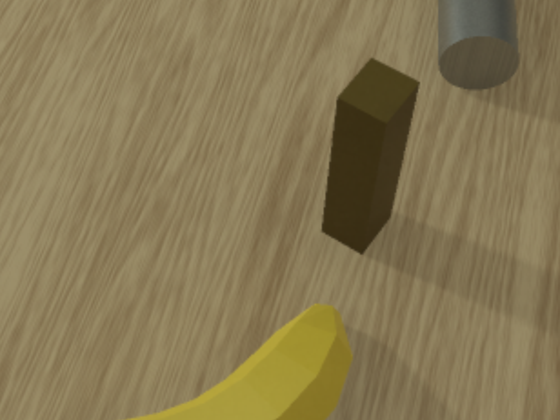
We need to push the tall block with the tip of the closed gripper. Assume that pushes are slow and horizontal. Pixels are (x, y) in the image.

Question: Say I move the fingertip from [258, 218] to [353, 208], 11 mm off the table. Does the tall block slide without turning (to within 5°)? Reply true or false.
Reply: false
